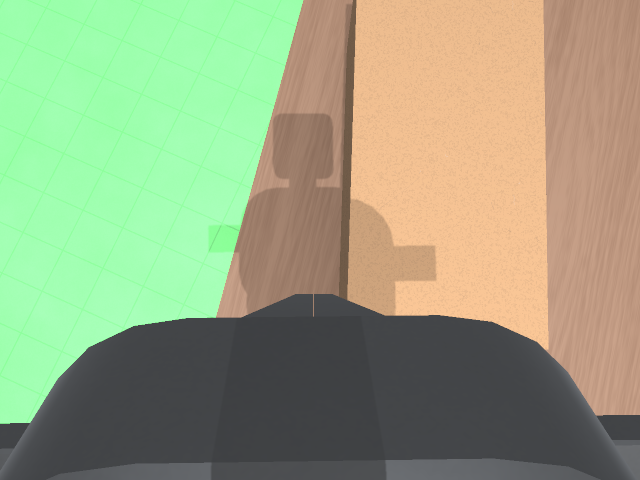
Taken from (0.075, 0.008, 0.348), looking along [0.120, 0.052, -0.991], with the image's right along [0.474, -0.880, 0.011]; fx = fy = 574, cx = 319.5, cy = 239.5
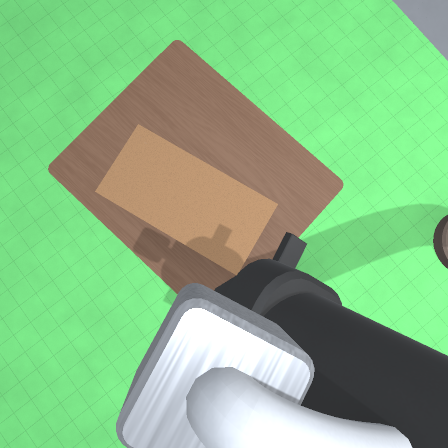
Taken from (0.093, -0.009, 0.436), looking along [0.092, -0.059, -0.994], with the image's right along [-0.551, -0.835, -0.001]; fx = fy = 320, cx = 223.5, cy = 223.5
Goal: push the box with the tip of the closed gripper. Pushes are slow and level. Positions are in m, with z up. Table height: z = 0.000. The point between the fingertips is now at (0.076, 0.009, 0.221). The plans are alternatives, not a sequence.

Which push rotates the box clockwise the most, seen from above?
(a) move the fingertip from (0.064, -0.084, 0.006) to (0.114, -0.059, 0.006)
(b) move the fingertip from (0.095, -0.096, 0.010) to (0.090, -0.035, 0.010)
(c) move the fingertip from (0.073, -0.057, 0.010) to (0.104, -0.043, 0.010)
(b)

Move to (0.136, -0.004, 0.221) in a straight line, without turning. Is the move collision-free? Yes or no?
Yes

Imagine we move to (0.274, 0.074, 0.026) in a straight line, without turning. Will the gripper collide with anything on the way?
Yes.
